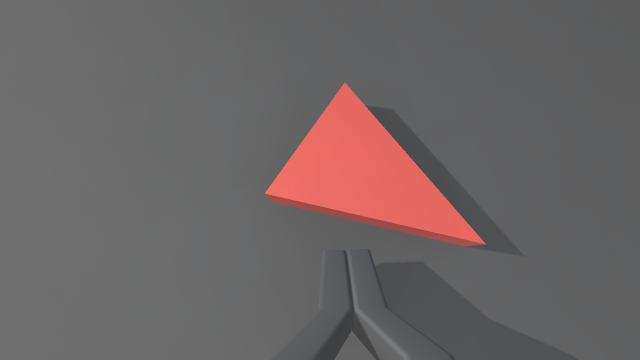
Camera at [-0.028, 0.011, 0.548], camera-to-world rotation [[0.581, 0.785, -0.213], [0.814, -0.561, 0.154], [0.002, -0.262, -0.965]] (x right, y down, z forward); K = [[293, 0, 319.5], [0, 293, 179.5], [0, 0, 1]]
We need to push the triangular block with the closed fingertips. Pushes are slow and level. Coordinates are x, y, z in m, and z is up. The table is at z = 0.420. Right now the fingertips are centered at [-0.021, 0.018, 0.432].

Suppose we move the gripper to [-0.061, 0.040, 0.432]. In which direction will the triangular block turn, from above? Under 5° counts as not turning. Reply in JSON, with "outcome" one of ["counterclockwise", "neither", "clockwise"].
{"outcome": "clockwise"}

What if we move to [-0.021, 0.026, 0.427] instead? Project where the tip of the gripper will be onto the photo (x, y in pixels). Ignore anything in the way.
[360, 250]
